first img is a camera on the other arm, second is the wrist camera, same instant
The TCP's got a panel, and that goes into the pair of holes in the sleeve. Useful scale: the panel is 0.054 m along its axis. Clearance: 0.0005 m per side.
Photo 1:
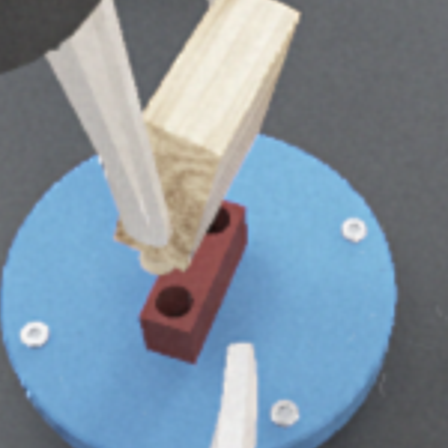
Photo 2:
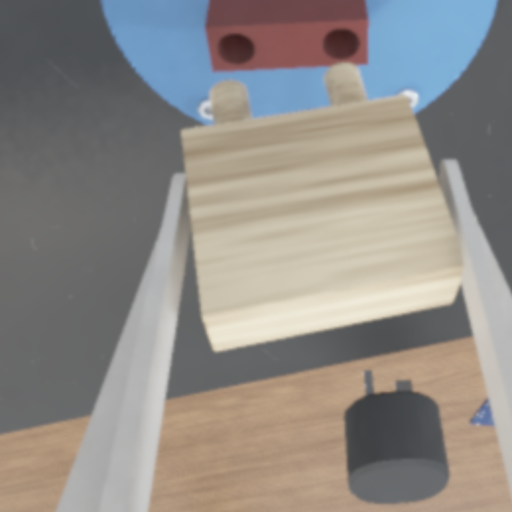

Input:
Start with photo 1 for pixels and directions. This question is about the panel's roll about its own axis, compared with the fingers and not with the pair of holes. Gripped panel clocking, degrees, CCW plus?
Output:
-2°

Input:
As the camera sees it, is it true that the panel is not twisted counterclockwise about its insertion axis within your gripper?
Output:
Yes

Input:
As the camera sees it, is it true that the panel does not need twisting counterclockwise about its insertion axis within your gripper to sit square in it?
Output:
No

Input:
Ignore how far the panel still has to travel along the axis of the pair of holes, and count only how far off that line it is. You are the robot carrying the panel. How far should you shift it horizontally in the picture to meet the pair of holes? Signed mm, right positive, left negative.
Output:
+2.4 mm

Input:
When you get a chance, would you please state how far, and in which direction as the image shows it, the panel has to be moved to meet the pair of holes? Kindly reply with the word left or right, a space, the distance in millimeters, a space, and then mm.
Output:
right 2.4 mm

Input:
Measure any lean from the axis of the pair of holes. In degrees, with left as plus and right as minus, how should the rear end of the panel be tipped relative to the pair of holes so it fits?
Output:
+15°

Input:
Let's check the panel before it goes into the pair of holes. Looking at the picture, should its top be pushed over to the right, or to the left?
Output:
Left

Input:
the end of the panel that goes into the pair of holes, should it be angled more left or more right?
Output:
right

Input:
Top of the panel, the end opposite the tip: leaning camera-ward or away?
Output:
Away
